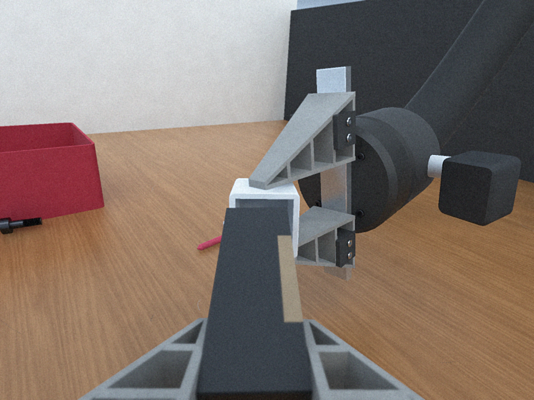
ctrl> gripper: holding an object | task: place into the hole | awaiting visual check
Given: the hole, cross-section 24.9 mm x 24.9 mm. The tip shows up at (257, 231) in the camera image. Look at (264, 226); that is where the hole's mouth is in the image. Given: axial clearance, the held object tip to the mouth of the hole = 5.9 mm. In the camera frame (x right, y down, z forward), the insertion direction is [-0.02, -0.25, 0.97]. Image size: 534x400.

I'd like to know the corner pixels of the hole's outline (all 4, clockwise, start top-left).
(235, 198), (293, 199), (291, 253), (235, 253)

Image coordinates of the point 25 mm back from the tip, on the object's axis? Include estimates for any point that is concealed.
(256, 273)

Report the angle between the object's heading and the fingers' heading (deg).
14

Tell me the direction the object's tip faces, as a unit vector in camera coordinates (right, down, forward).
[-0.02, -0.50, 0.86]

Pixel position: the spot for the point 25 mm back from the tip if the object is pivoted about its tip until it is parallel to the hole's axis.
(256, 256)

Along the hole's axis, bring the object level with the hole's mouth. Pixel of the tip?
(257, 226)

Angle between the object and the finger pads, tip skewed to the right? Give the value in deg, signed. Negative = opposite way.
0

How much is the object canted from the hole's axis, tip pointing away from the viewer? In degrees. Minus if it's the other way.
-16

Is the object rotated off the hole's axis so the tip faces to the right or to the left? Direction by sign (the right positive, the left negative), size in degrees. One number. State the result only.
0

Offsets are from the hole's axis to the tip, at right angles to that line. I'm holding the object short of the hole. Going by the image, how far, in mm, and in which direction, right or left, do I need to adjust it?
2.9 mm, right

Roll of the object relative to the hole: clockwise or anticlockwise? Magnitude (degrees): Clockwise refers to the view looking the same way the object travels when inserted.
1 degree anticlockwise
